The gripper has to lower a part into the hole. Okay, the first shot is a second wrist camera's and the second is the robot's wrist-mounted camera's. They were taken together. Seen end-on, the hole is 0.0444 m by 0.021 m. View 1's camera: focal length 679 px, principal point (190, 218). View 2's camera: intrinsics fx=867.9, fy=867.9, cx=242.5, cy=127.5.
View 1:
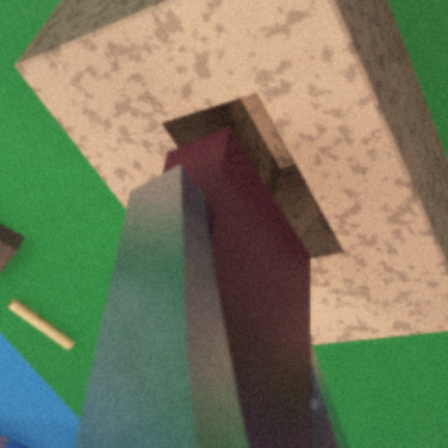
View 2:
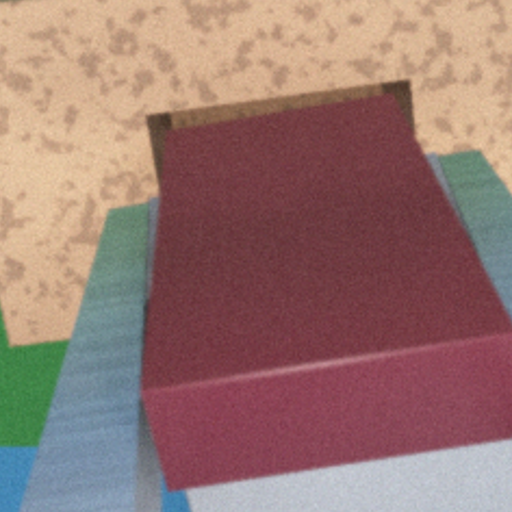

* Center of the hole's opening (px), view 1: (257, 191)
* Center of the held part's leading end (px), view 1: (242, 206)
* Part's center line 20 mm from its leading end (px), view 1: (235, 277)
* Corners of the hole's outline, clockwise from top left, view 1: (161, 122), (256, 92), (344, 252), (258, 267)
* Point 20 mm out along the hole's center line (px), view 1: (239, 264)
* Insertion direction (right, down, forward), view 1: [0.24, -0.71, 0.66]
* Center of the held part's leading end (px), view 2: (284, 148)
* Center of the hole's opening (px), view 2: (285, 156)
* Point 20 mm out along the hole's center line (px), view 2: (292, 199)
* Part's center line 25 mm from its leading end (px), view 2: (299, 226)
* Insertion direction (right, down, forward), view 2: [-0.01, -0.29, 0.96]
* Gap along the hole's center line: 3.7 mm
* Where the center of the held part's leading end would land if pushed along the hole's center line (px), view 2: (283, 141)
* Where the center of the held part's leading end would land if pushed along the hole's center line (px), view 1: (246, 193)
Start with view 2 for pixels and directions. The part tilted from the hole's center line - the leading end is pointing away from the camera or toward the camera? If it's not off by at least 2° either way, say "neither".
Toward
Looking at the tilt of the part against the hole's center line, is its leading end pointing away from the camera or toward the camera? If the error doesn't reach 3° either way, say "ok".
Toward
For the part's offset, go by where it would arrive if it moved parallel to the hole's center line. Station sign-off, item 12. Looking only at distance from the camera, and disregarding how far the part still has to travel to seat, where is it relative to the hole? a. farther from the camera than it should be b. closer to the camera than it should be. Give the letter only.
b
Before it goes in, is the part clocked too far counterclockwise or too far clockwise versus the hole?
counterclockwise
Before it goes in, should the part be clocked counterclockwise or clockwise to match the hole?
clockwise
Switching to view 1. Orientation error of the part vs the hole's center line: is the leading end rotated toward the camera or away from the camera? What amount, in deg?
Away, 5°
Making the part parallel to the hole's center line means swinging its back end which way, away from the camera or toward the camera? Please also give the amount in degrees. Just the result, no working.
Away, 5°
